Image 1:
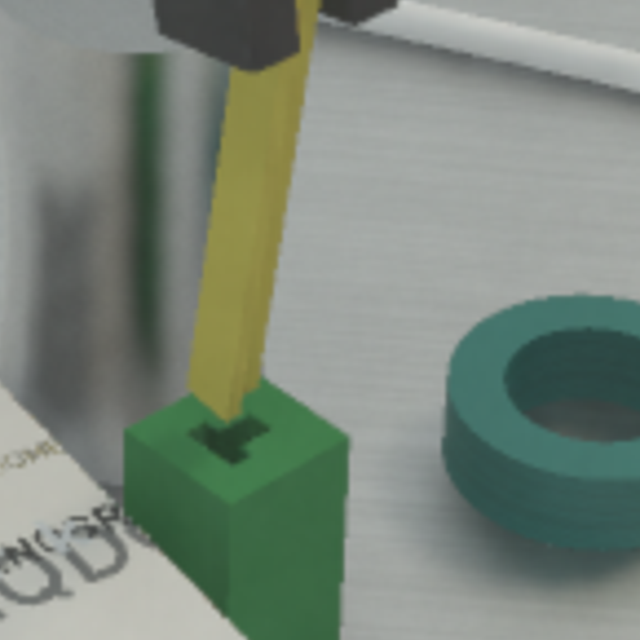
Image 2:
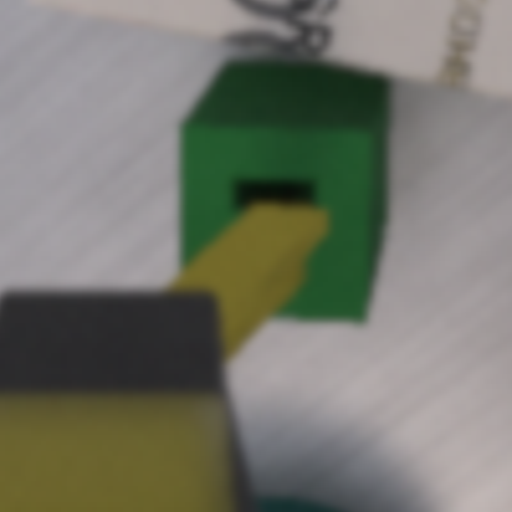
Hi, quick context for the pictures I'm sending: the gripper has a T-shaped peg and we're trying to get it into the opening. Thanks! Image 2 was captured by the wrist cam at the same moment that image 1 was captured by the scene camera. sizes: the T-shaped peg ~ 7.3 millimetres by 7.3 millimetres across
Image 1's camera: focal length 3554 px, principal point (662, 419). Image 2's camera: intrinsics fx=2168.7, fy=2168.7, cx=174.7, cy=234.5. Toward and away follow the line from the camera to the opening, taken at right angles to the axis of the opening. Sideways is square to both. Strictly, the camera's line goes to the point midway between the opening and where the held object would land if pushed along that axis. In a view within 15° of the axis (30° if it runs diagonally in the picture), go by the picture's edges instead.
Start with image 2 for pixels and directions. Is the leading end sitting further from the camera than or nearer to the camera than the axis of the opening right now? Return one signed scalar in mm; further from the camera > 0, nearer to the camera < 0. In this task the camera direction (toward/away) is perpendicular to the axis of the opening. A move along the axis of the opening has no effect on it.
0

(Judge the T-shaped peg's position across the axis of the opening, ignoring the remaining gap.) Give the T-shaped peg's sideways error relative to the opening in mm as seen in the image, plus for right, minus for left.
+3 mm
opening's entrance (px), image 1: (234, 435)
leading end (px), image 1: (228, 392)
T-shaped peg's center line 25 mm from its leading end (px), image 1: (251, 243)
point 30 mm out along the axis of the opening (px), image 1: (239, 238)
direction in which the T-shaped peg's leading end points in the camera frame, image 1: [-0.19, 0.70, 0.69]
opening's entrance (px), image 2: (272, 219)
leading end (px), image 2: (291, 242)
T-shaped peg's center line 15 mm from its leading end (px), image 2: (252, 282)
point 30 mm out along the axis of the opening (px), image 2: (235, 306)
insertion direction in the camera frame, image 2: [0.15, -0.26, 0.95]
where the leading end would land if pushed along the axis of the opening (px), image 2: (296, 230)
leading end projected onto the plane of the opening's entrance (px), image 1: (227, 422)

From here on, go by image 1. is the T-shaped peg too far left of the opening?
yes

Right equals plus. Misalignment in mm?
-1 mm
